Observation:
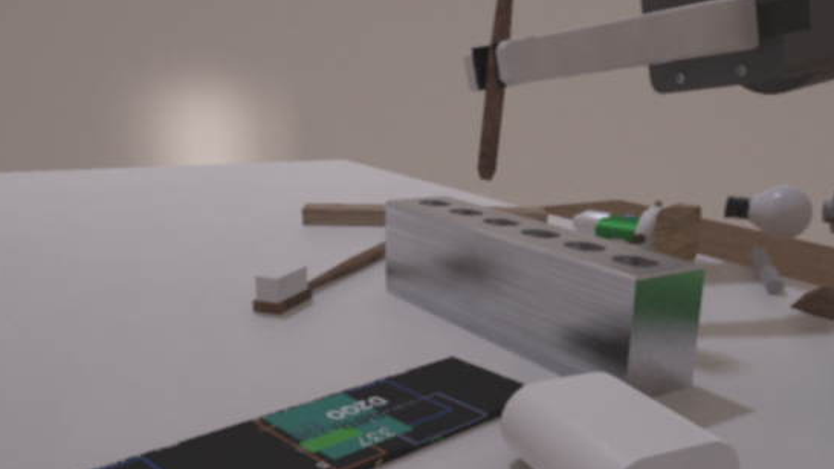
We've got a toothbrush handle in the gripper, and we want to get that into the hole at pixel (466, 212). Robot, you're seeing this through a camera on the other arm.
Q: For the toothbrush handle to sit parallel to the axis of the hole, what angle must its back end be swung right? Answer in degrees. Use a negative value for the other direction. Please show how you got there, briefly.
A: Leading end at (485, 180)
50 mm back along its center line: (500, 41)
If it were straight, that would be at (490, 39)
The difference has a component of 10.3 px right
At about 2.79 px/mm, that's 10.3 / 2.79 = 3.7 mm
Its back end leans asin(3.7 / 50) = 4° that way, so its leading end points left
=> -4
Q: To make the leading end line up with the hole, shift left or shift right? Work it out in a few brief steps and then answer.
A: Leading end at (485, 180), hole at (466, 212)
Gap along the axis ≈ 10.9 mm
Pushed straight in, it lands at (484, 208)
Its miss has a component of 18.2 px right
Scale that way ≈ 2.69 px/mm
Offset = 18.2 / 2.69 = 6.8 mm
=> Left
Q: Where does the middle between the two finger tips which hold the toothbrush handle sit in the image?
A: (485, 67)
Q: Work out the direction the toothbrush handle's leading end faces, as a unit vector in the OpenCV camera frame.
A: [-0.11, 0.97, 0.21]
